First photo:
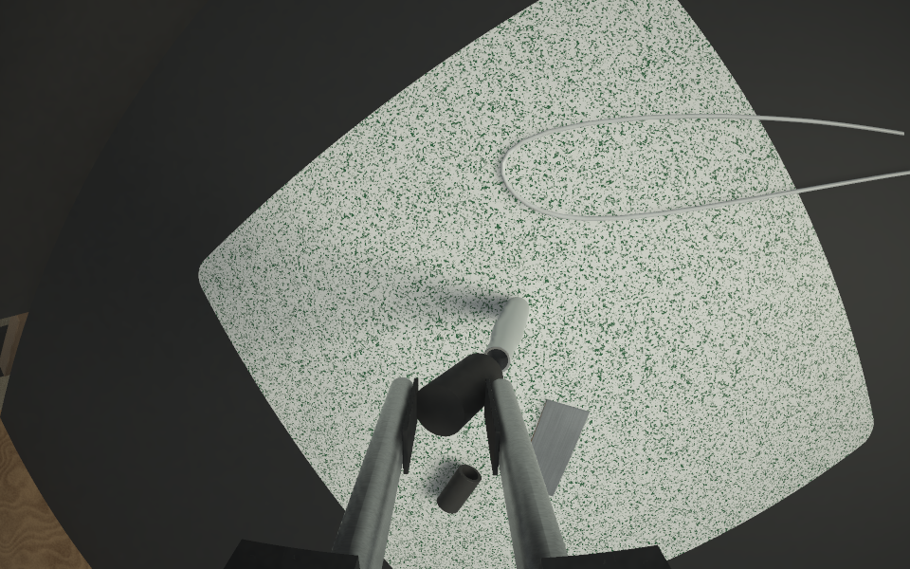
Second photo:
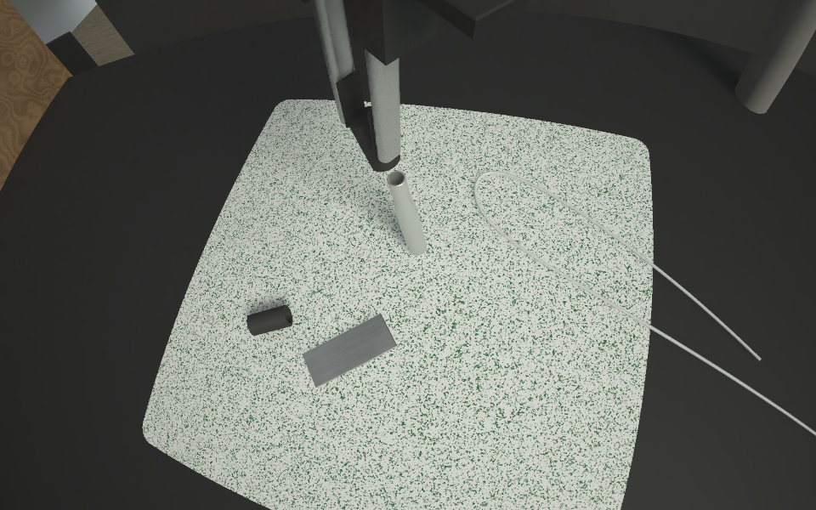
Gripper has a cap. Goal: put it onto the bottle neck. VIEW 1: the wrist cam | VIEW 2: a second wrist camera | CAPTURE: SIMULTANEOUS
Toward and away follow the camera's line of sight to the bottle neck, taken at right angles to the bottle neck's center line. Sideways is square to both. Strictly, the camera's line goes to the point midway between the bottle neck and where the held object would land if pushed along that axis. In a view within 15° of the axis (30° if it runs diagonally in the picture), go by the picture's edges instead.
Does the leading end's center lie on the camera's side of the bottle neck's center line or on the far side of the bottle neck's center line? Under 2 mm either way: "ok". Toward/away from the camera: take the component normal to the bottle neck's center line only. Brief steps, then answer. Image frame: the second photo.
The second photo: leading end at (385, 161), bottle neck at (396, 178)
The first photo: leading end at (481, 375), bottle neck at (496, 360)
Let g be the gap along the axis, d the offset away from the second photo's camera, and s the offset to the right in the second photo
s ≈ -2.5 mm
In the second photo it looks 10.1 mm out along the axis: 0.59 g + 0.8 d + 0.01 s = 10.1
In the first photo it looks -2.8 mm across the axis (right is positive): -0.99 d + 0.12 s = -2.8
Solving: g = 13.7 mm, d = 2.5 mm
Final answer: far side
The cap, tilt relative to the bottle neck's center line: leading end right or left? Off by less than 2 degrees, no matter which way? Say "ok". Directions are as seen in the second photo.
right
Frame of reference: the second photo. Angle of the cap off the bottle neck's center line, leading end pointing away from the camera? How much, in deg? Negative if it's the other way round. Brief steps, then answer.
Leading end at (385, 161)
30 mm back along its center line: (363, 117)
If it were straight, that would be at (373, 123)
The difference has a component of 9.2 px away from the camera
At about 1.47 px/mm, that's 9.2 / 1.47 = 6.3 mm
Its tail end leans asin(6.3 / 30) = 12° that way, so its leading end points towards the camera
Final answer: -12
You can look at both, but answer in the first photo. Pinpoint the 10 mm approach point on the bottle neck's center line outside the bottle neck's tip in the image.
(492, 369)
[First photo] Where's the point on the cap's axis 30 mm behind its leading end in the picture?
(439, 409)
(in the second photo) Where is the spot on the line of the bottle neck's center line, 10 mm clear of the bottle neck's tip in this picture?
(392, 167)
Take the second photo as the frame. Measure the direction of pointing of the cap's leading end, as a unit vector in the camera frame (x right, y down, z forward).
[0.31, 0.54, 0.78]
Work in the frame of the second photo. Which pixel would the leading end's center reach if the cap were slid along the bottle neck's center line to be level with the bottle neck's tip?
(390, 176)
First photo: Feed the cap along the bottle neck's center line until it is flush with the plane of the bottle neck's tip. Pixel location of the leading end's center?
(487, 362)
